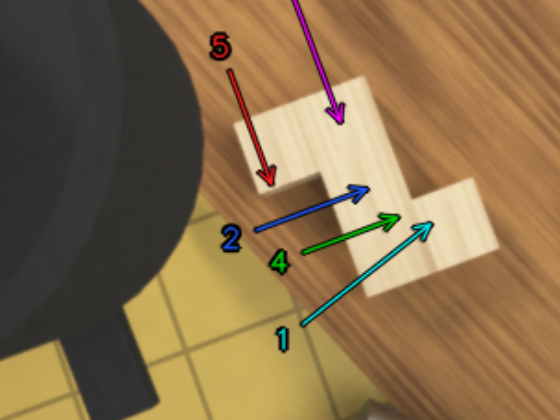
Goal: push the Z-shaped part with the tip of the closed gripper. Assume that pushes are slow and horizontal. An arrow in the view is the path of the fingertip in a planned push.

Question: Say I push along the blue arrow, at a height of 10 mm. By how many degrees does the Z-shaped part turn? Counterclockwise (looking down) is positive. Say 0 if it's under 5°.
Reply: 0

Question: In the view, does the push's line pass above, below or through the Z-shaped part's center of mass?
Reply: Through it

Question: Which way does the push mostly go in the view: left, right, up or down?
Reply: right
